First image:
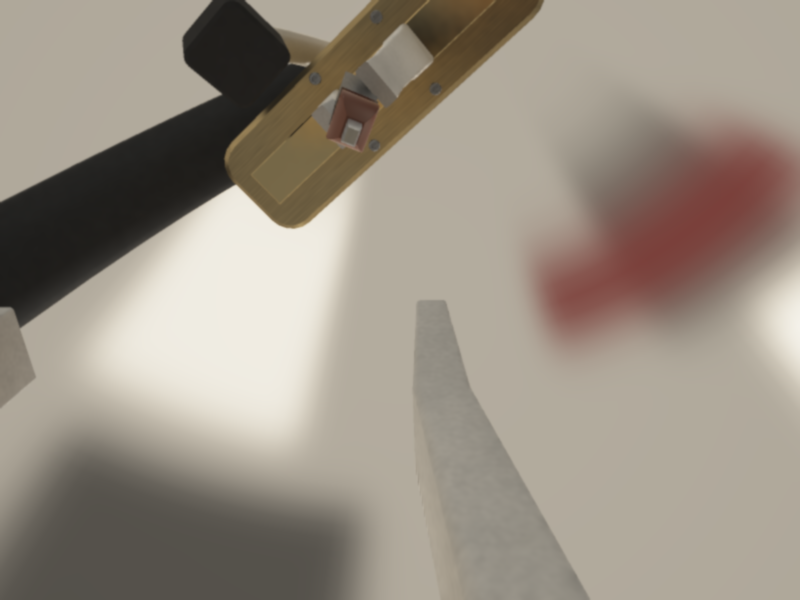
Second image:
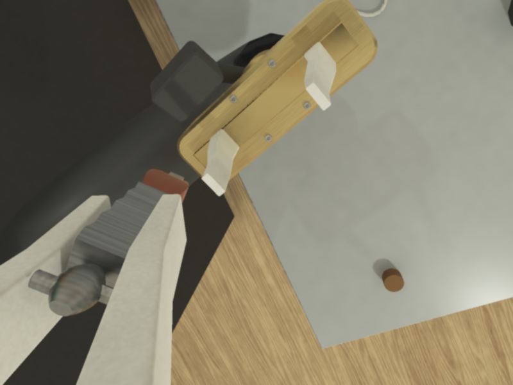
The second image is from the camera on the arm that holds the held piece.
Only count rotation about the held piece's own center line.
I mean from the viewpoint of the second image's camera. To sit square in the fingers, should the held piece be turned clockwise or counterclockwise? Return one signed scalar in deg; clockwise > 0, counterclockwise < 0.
-26

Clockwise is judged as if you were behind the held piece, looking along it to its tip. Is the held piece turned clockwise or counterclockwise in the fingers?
Clockwise

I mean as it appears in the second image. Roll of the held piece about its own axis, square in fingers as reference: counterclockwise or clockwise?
Clockwise
